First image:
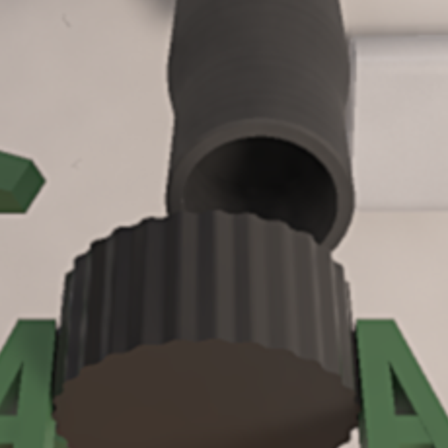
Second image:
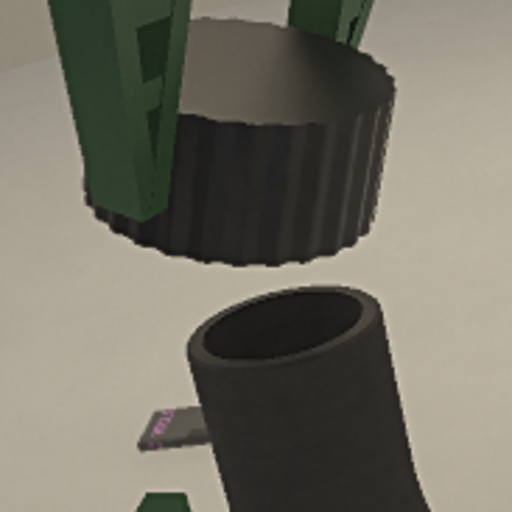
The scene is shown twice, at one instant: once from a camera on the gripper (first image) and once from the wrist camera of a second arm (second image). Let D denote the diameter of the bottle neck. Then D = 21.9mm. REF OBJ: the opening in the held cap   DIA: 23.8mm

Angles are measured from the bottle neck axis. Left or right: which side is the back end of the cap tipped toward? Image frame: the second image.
Right
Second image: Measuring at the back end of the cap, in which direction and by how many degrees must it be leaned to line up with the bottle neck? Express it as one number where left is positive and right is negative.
+18°
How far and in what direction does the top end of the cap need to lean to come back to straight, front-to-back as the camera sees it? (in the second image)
11° away from the camera
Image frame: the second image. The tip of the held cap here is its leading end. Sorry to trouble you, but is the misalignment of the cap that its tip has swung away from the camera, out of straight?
Yes
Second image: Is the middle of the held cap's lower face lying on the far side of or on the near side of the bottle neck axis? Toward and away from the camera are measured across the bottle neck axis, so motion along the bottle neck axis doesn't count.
Near side
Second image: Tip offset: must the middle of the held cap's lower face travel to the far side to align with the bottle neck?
Yes
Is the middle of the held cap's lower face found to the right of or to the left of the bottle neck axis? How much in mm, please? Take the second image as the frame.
Left, 2.3 mm
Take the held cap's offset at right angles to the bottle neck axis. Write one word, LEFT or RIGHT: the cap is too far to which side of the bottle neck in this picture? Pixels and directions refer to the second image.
LEFT
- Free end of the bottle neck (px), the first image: (259, 204)
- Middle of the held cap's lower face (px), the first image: (206, 298)
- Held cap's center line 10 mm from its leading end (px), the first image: (206, 383)
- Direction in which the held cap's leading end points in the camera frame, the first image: [0.00, -0.77, 0.64]
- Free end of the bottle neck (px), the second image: (282, 323)
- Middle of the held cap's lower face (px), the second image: (229, 196)
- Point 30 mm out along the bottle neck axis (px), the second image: (221, 57)
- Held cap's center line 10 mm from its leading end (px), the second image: (240, 105)
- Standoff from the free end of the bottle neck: 16.9 mm
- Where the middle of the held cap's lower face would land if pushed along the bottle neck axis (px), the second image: (265, 346)
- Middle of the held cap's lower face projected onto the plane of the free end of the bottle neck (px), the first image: (210, 212)
